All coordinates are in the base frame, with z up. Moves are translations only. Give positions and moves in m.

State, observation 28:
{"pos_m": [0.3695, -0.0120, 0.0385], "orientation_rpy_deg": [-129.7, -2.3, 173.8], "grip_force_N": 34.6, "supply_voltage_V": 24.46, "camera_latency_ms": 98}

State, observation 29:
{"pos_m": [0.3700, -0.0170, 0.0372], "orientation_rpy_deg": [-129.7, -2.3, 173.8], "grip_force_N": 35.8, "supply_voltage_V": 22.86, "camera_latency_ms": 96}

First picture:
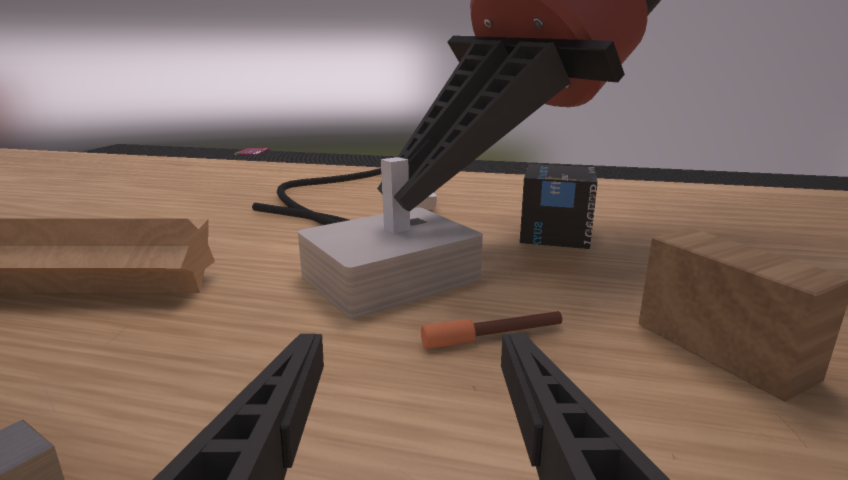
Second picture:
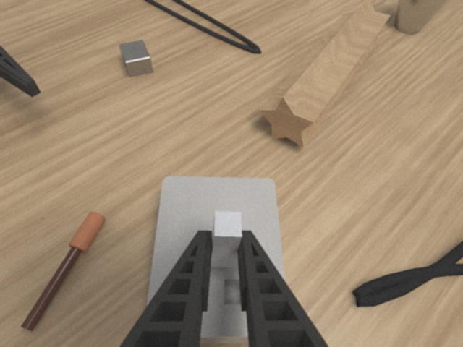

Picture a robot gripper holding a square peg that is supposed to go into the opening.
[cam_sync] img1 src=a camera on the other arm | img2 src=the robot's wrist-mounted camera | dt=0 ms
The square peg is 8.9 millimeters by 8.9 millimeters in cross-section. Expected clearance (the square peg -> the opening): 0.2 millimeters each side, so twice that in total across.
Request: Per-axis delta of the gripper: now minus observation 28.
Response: [0.0005, -0.0050, -0.0013]
